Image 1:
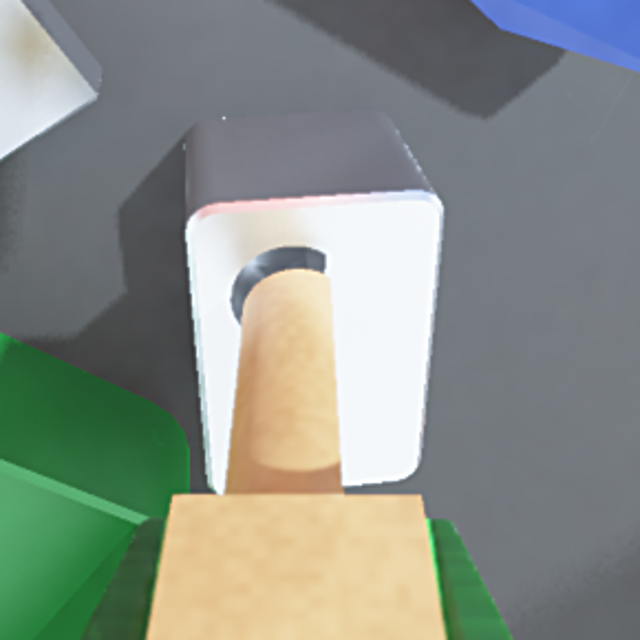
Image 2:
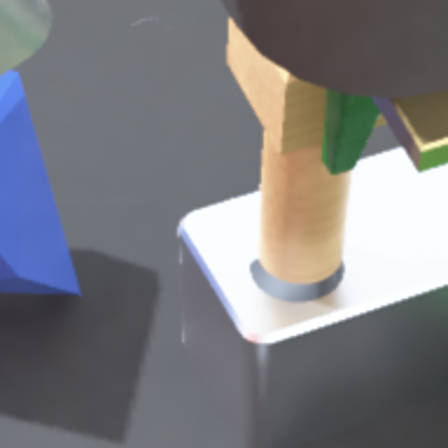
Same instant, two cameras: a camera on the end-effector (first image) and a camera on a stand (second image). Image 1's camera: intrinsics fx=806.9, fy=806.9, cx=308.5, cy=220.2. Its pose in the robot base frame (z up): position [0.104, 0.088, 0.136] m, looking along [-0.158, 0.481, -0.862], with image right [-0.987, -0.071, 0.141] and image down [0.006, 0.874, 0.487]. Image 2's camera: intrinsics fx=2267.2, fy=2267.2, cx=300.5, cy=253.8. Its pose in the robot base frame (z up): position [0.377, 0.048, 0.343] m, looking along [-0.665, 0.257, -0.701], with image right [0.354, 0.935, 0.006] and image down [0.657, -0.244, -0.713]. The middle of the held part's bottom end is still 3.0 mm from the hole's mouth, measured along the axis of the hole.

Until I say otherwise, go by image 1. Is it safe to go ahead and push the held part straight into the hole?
No. Tilt the held part's tail end 7 deg to the right, pivoting on its tip. Move the held part 0.8 mm to the left and 1.1 mm nearer to the camera. Then guide it straight in.
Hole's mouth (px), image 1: (289, 296)
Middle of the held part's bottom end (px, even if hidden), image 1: (298, 312)
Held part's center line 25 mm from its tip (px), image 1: (297, 429)
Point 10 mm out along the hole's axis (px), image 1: (298, 336)
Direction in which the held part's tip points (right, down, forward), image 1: [-0.01, -0.49, 0.87]
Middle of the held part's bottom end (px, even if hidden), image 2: (299, 252)
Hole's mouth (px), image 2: (297, 268)
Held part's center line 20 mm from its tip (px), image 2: (305, 185)
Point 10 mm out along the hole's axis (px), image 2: (297, 230)
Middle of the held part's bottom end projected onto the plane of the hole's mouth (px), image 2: (299, 263)
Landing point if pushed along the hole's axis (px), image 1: (295, 301)
